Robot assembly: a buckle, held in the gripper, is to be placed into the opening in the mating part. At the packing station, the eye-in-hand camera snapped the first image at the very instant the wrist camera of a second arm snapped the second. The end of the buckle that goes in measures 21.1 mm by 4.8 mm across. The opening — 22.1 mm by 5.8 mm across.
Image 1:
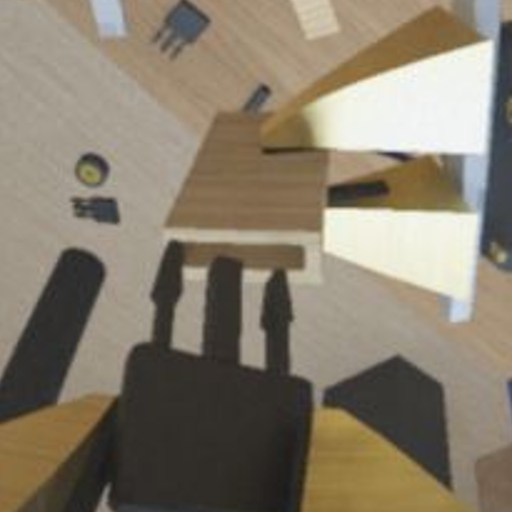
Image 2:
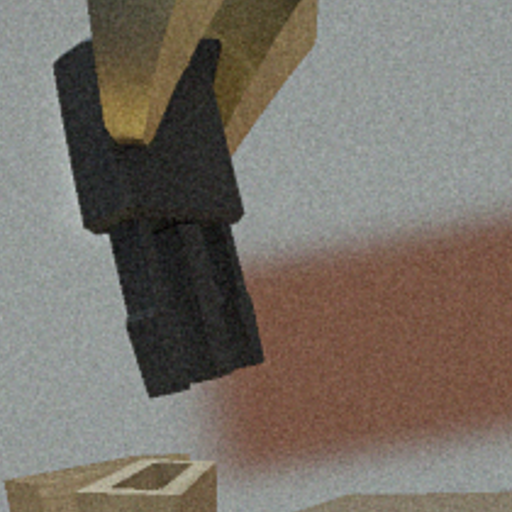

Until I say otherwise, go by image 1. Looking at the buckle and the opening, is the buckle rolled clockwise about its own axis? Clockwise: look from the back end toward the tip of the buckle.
Yes
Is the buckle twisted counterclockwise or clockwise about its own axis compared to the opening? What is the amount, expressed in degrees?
27° clockwise
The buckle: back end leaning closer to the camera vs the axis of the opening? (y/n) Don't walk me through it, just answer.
No
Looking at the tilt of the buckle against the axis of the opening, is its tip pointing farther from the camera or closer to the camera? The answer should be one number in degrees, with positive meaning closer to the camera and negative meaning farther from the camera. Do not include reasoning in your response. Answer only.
12
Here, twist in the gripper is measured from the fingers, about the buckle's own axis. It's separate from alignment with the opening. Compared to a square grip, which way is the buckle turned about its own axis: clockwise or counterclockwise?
Clockwise
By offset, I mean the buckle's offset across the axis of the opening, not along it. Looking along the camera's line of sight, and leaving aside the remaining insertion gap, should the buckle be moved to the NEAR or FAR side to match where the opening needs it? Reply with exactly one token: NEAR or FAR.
FAR
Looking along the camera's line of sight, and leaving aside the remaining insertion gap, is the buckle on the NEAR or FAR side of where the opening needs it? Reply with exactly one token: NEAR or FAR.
NEAR
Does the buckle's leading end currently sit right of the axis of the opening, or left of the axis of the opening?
Left
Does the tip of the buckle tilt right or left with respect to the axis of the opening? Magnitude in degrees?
9° left
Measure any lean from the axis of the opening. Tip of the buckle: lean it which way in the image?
Right
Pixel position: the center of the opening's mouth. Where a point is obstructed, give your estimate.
(242, 256)
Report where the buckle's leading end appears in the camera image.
(224, 264)
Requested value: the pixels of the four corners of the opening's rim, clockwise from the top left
(178, 240), (305, 244), (306, 271), (182, 267)
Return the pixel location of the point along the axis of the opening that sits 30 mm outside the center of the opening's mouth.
(211, 382)
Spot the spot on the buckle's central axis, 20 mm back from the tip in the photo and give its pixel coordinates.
(219, 377)
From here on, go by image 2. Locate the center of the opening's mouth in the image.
(156, 474)
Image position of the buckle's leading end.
(211, 378)
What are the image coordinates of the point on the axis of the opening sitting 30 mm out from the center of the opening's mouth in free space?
(157, 229)
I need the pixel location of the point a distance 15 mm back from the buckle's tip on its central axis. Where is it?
(181, 258)
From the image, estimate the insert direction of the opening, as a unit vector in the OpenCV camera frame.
[0.01, 1.00, -0.02]
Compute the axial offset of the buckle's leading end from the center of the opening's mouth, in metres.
0.0116
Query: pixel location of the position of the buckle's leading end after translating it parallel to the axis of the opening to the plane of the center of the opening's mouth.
(213, 474)
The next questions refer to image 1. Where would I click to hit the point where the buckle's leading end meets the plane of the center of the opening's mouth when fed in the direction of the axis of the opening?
(236, 223)
